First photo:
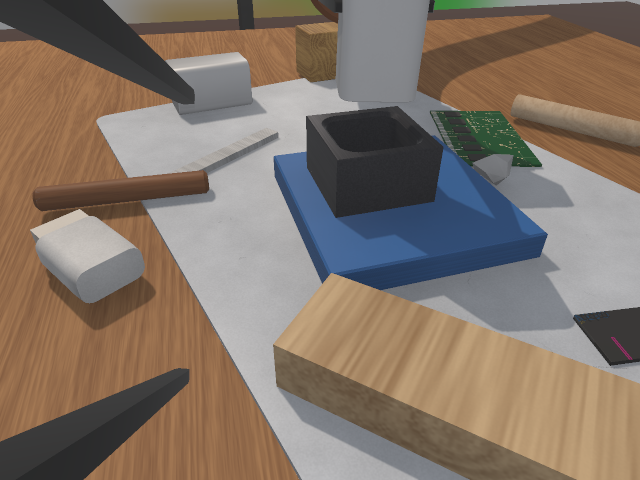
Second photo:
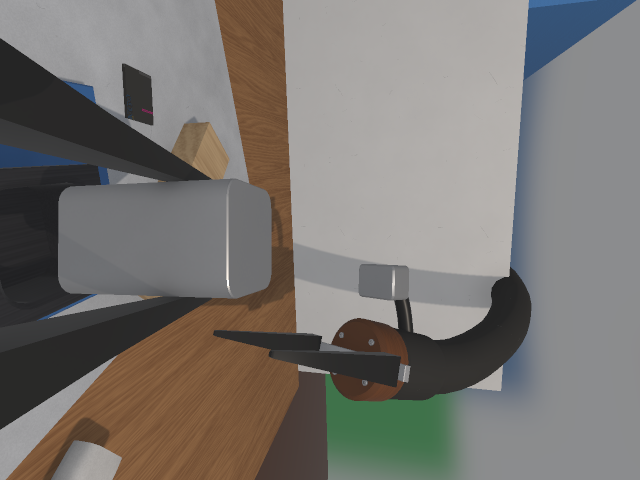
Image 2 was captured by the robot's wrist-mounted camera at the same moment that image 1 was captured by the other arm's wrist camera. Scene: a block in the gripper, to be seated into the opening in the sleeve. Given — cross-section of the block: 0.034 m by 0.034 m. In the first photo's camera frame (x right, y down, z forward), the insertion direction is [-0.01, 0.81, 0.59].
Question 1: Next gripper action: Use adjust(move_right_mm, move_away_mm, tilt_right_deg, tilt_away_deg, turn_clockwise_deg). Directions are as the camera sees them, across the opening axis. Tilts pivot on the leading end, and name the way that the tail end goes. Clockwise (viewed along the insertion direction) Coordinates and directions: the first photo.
adjust(-0.1, 0.0, -1, 0, -14)
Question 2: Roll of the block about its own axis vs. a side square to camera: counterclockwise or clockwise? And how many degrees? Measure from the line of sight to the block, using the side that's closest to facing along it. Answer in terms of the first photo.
9.2° counterclockwise
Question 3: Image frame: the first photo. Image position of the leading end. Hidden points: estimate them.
(373, 88)
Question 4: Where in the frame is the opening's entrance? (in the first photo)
(370, 129)
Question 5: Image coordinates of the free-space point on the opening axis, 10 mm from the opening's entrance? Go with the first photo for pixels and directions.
(372, 110)
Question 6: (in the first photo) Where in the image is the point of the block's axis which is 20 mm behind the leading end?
(378, 43)
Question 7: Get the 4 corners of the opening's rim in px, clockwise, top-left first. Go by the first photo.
(321, 119), (391, 111), (424, 141), (346, 152)
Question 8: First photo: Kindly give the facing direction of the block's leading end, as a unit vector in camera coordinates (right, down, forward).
[-0.03, 0.81, 0.59]
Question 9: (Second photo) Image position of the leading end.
(102, 240)
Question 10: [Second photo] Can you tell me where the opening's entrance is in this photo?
(54, 239)
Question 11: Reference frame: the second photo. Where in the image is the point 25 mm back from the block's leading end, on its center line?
(165, 239)
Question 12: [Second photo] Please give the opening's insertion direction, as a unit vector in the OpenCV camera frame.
[-0.97, -0.01, 0.23]
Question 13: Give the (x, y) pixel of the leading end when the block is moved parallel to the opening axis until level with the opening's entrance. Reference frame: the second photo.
(54, 239)
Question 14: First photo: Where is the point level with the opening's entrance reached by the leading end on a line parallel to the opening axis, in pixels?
(371, 129)
